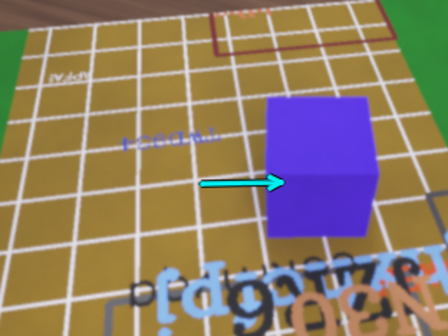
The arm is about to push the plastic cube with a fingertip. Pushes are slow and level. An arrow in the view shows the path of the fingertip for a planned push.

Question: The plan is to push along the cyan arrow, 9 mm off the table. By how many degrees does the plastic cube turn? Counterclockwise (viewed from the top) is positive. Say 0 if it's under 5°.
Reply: 0
